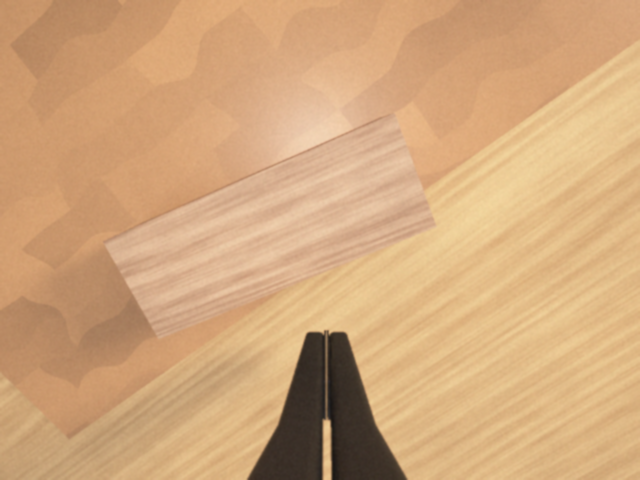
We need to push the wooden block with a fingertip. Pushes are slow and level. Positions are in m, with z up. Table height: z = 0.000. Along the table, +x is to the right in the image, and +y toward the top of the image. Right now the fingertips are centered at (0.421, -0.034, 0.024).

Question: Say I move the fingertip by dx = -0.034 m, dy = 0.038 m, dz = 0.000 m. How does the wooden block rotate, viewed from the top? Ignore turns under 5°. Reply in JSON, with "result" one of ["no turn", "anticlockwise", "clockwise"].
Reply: {"result": "clockwise"}
